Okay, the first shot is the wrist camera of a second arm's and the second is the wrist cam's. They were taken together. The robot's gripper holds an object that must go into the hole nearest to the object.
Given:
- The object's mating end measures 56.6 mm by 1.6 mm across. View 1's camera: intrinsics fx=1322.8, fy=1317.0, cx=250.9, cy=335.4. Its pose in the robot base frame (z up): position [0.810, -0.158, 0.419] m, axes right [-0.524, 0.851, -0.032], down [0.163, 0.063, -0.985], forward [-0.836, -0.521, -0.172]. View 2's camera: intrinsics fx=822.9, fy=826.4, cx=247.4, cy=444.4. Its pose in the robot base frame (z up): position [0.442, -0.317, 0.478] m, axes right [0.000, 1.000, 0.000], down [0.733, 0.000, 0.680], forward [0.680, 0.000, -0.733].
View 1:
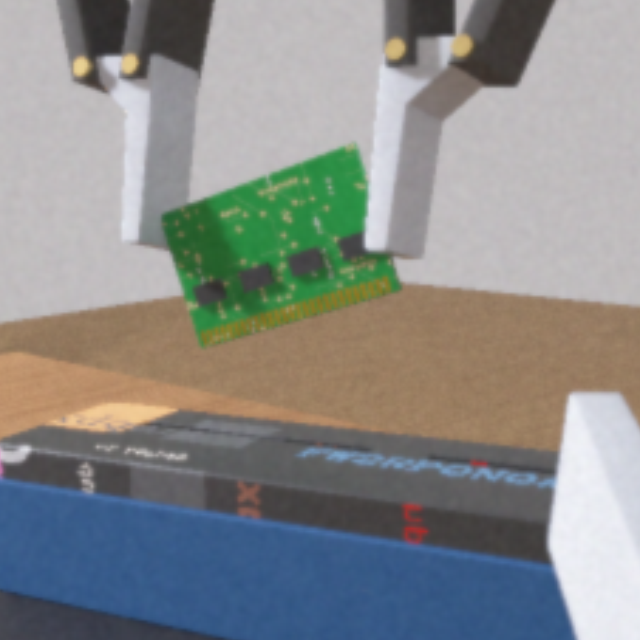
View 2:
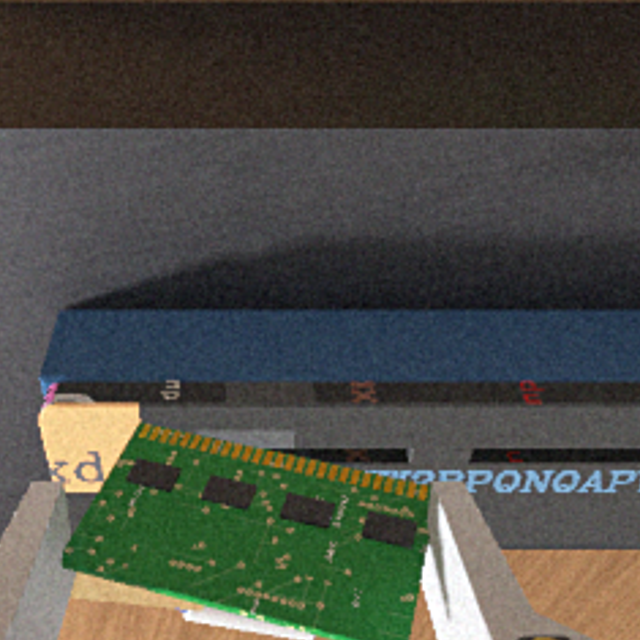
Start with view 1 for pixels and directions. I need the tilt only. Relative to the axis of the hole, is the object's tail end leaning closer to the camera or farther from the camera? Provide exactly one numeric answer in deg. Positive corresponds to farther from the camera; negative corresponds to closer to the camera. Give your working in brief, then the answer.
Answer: If it were straight, the object would be seen about 81° from end-on
It's seen about 88° from end-on
Its tail end leans 88 - 81 = 7° farther from the camera, so its leading end points closer to the camera
Answer: 7
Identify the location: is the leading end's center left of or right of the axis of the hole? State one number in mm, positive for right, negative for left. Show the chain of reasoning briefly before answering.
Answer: Leading end at [297, 320], hole at [250, 434]
Gap along the axis ≈ 22.5 mm
Pushed straight in, it lands at [299, 414]
Its miss has a component of 49.2 px right
Scale that way ≈ 4.35 px/mm
Offset = 49.2 / 4.35 = 11.3 mm
Answer: 11.3
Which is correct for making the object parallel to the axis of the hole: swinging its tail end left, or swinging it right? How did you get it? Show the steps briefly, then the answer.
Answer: Leading end at [297, 320]
30 mm back along its center line: [258, 198]
If it were straight, that would be at [293, 192]
The difference has a component of 35.2 px left
At about 4.32 px/mm, that's 35.2 / 4.32 = 8.1 mm
Its tail end leans asin(8.1 / 30) = 16° that way, so its leading end points right
Answer: Right
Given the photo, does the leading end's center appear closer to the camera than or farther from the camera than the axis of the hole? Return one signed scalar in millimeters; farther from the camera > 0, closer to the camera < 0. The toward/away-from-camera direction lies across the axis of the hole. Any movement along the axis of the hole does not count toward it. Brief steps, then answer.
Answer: View 1: leading end at [297, 320], hole at [250, 434]
View 2: leading end at [283, 455], hole at [277, 457]
Let g be the gap along the axis, d the offset away from view 1's camera, and s the offset to the right in view 1
s ≈ 11.3 mm
In view 1 it looks 26.3 mm out along the axis: 0.97 g + 0.24 d = 26.3
In view 2 it looks -0.2 mm out along the axis: 0.69 g - 0.64 d - 0.34 s = -0.2
Solving: g = 22.5 mm, d = 18.6 mm
Answer: 18.6
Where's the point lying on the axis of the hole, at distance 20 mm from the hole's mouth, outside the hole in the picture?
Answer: [247, 347]
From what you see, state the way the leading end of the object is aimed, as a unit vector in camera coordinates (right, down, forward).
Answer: [0.30, 0.95, 0.03]
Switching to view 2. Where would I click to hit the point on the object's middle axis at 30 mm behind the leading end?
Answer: [232, 585]
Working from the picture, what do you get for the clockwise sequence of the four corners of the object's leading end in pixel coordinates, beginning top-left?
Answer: [144, 422], [435, 485], [433, 491], [144, 428]
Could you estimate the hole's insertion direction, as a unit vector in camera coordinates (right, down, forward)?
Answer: [0.00, -0.68, 0.73]
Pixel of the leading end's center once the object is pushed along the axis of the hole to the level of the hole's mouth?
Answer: [280, 378]
